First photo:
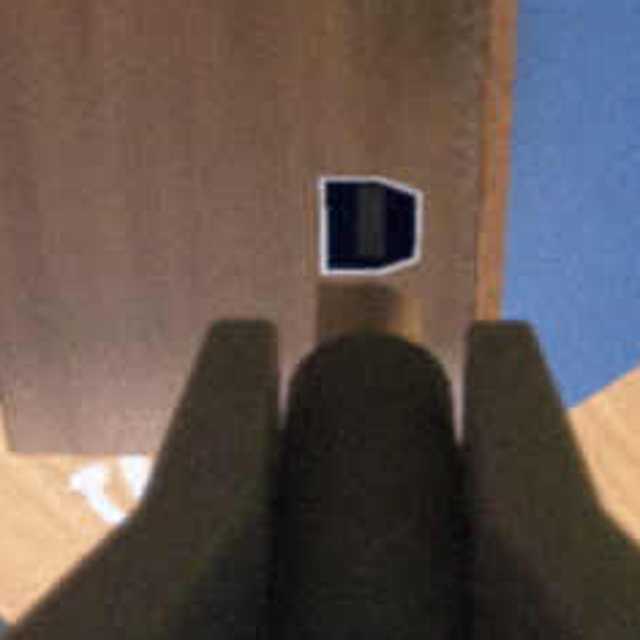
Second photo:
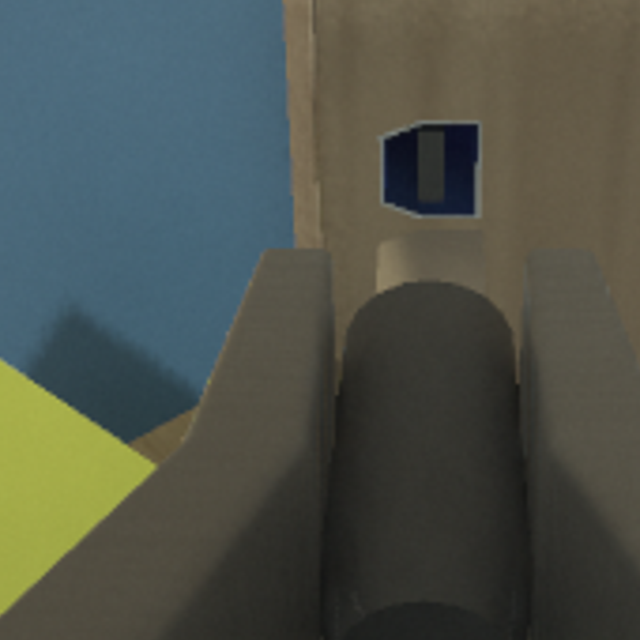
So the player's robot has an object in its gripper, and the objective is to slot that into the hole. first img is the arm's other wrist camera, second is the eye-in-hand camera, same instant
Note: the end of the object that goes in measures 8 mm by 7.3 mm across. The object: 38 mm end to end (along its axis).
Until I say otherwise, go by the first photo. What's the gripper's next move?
It's lined up and straight, so guide it straight in.
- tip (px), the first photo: (368, 329)
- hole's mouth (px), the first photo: (370, 226)
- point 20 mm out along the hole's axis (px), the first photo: (370, 353)
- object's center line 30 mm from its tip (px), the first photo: (370, 612)
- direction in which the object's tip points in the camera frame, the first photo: [0.00, -0.49, 0.87]
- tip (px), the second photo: (431, 276)
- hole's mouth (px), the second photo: (430, 170)
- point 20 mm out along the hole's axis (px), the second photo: (428, 302)
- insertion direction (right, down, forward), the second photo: [0.01, -0.49, 0.87]
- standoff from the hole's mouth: 17 mm
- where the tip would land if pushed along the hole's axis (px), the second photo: (431, 170)
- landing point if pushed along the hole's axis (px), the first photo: (369, 226)
